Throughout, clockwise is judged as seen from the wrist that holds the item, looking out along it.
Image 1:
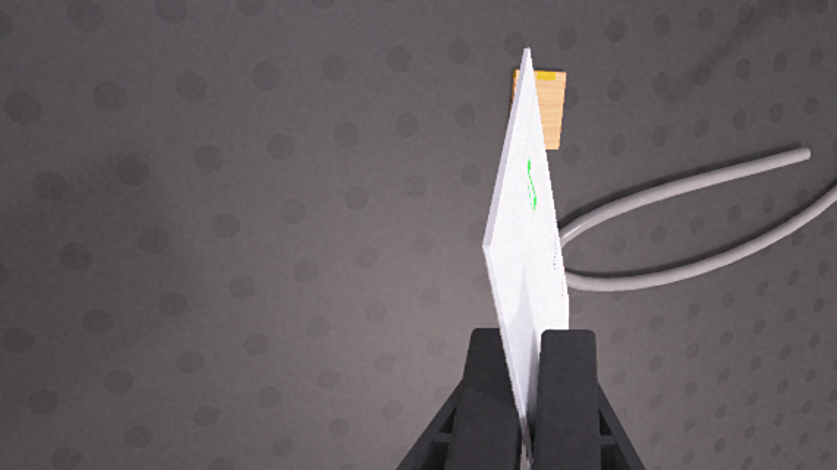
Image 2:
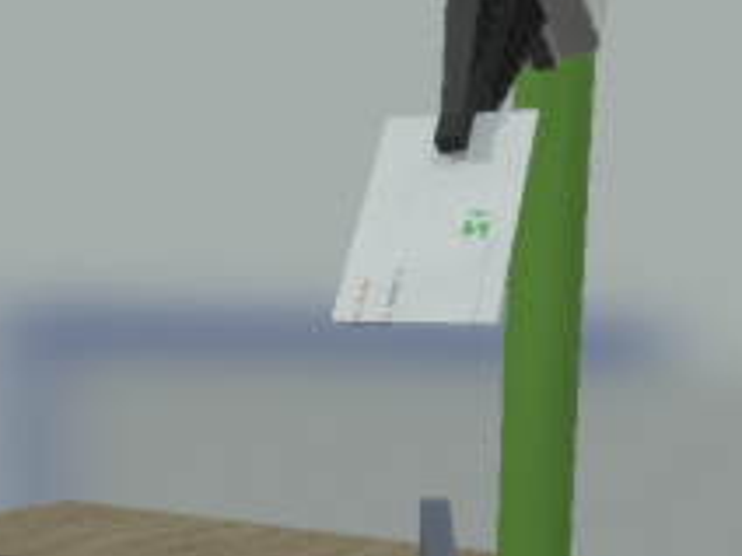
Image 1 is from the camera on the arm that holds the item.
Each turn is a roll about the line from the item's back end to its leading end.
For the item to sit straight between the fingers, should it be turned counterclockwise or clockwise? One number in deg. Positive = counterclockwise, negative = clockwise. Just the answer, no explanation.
-9
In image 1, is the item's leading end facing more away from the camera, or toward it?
Away
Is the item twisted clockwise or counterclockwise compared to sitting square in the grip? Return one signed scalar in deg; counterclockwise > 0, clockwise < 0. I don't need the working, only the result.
9
